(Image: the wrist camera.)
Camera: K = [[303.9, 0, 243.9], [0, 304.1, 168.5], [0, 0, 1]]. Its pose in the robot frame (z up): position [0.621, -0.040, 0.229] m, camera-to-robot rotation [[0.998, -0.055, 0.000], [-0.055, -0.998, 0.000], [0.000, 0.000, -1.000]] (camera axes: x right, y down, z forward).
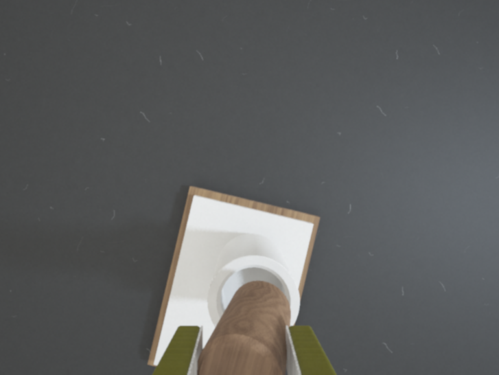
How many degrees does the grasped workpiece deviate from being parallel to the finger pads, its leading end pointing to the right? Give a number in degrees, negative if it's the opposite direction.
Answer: 11

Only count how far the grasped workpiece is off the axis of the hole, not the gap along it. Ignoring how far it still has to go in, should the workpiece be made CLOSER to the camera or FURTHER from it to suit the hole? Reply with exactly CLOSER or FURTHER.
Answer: FURTHER

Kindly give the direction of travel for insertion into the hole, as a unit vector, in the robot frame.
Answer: [0.00, 0.00, -1.00]

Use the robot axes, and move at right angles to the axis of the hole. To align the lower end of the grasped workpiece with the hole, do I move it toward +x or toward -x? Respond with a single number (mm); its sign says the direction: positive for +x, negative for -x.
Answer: -3

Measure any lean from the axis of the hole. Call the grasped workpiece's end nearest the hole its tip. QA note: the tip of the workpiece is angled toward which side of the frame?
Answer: Right

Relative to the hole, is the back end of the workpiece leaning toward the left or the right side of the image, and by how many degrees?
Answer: Toward the left side, 11 degrees

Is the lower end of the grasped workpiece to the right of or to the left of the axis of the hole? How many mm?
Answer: right, 3 mm

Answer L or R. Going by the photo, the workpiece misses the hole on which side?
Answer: R
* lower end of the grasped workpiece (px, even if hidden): (260, 309)
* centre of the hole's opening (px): (253, 301)
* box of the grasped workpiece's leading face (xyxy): [235, 283, 286, 335]
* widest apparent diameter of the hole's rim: 67 px
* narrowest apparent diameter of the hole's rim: 66 px
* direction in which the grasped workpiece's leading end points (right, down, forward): [0.20, 0.00, 0.98]
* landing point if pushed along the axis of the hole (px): (259, 299)
